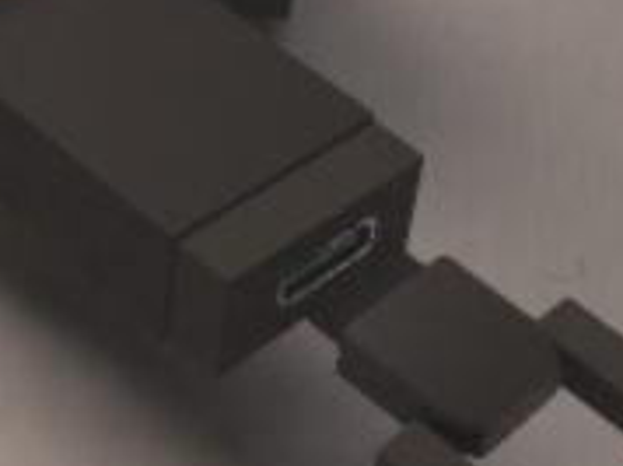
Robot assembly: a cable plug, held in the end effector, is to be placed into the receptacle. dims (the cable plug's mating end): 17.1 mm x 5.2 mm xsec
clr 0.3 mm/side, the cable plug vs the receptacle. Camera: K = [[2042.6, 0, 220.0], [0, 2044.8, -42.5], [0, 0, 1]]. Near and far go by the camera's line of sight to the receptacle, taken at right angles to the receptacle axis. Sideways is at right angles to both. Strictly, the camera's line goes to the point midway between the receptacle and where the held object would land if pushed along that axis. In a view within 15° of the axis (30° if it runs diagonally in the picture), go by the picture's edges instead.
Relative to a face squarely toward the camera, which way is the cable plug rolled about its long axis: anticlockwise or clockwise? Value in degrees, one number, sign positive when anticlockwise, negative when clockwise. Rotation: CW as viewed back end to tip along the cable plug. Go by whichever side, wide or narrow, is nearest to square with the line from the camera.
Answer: -35
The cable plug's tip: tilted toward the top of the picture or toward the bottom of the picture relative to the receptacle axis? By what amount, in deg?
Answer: 0°
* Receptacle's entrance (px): [327, 261]
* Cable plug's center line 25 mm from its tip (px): [493, 390]
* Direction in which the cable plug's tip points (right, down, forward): [-0.70, -0.48, 0.53]
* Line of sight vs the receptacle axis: 65°
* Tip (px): [349, 280]
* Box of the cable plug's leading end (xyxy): [305, 240, 392, 320]
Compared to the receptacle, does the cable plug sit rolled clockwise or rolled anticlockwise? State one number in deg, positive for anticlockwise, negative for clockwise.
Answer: 4
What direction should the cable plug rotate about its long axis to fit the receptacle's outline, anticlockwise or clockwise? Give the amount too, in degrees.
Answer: Clockwise, 4°
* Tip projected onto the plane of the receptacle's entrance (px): [329, 264]
